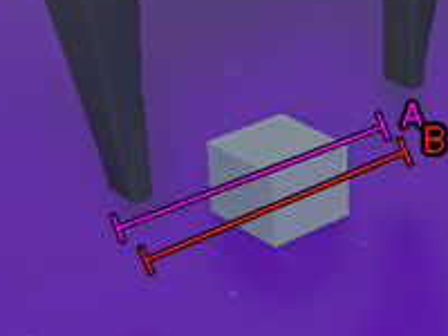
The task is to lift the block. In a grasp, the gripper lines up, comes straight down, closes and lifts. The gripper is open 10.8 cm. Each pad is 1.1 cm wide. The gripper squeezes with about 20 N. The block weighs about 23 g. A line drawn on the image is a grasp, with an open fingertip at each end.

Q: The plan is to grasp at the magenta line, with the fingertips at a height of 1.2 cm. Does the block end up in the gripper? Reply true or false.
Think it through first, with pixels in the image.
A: Open fingertips: [117, 228] and [383, 126]
Way in: clear.
The fingers overlap it by 1.4 cm from their tips.
Width at the pads: 3.0 cm
Once gripped, the pads press on it head-on.
Weight: about 23 g
Center of mass: [278, 178], 0.8 cm horizontally from the middle of where it's gripped
The pads can hold that.
Answer: true
